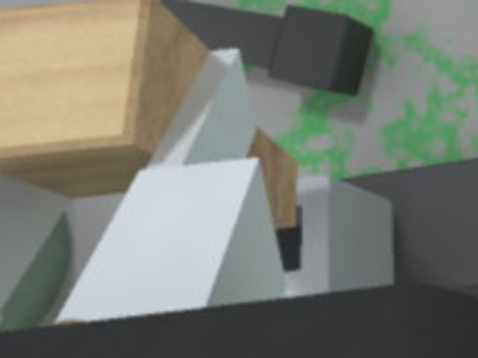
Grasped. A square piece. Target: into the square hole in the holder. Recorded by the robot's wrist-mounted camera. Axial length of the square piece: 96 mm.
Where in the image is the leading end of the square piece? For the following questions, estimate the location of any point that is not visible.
(265, 197)
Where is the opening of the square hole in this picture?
(273, 241)
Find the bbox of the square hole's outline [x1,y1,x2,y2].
[242, 205, 302, 278]
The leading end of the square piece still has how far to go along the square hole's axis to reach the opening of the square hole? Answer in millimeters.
14.7 mm
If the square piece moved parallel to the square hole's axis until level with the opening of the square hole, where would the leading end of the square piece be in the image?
(293, 205)
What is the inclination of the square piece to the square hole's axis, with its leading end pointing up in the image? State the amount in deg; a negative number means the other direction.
-3.9
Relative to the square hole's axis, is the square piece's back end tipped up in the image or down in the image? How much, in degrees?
3.9° up
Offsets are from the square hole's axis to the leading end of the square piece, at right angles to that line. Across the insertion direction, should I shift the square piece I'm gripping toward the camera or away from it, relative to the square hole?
I should shift it away from the camera.
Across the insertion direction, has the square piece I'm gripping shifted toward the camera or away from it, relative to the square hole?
It has shifted toward the camera.
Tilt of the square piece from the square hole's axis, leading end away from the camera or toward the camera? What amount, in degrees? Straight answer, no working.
10.3° away
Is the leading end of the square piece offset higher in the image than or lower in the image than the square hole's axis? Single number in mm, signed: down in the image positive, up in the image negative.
-8.7
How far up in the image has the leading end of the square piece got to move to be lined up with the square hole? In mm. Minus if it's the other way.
-8.7
